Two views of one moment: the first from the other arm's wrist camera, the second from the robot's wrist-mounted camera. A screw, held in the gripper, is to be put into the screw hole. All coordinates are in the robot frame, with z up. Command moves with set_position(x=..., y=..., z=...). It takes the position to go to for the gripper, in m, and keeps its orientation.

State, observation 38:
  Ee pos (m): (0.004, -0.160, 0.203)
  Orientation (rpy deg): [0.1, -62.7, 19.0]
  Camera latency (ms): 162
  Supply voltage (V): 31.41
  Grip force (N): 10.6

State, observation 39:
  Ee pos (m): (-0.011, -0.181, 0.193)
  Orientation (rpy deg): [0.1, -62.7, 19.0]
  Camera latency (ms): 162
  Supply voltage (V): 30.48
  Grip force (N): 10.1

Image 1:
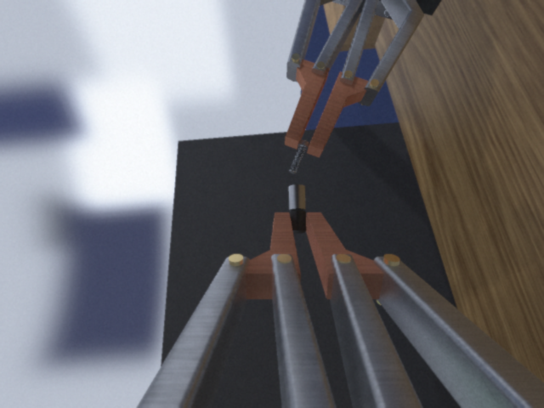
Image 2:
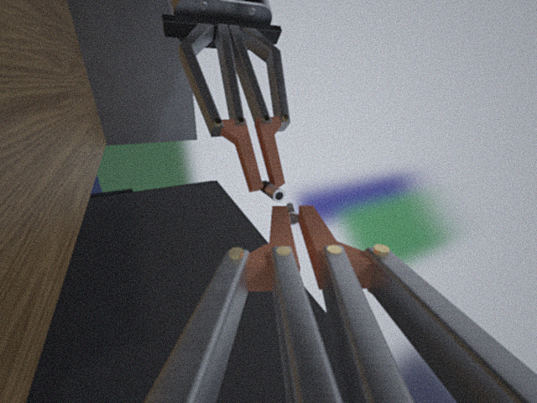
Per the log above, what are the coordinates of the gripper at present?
(-0.011, -0.181, 0.193)
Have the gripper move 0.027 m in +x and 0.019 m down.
set_position(x=0.016, y=-0.181, z=0.174)
